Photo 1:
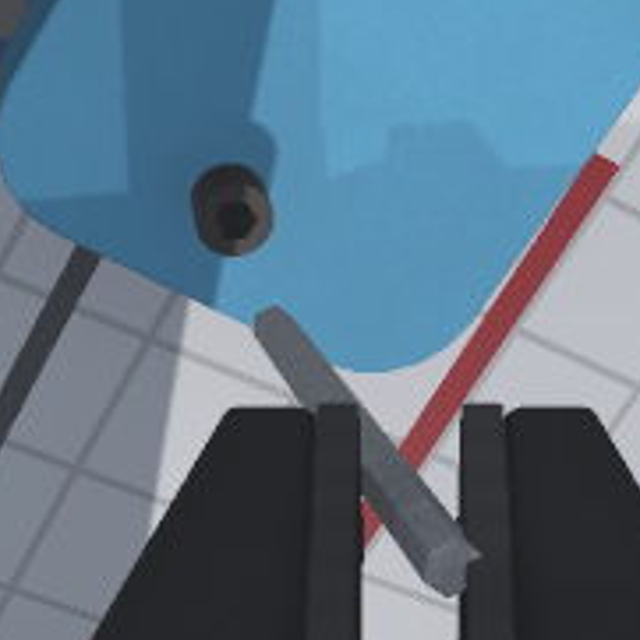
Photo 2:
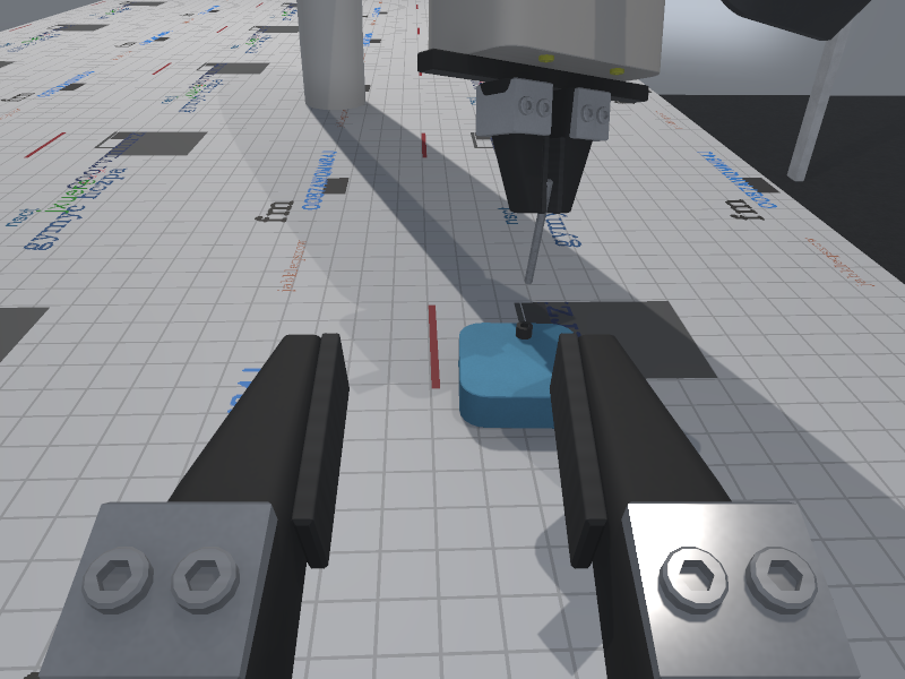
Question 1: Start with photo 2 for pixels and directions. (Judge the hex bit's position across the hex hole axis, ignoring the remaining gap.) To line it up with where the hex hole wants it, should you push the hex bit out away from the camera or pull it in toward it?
Push out
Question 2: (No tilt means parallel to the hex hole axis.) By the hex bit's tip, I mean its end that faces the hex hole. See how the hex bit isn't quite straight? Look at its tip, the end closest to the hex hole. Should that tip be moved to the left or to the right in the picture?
Right
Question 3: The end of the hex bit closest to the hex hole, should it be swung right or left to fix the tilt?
It should be swung right.
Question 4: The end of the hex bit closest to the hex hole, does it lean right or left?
It leans left.
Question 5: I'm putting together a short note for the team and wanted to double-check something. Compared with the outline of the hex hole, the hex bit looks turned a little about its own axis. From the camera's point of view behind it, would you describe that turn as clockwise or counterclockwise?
Counterclockwise
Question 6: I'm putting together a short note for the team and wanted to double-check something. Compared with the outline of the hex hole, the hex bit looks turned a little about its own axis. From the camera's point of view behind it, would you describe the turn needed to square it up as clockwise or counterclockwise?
Clockwise
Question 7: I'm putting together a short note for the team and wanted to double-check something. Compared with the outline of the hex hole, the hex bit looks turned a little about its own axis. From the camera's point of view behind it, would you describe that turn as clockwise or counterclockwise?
Counterclockwise
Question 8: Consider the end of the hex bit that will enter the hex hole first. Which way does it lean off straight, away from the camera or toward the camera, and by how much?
Away from the camera, 11°
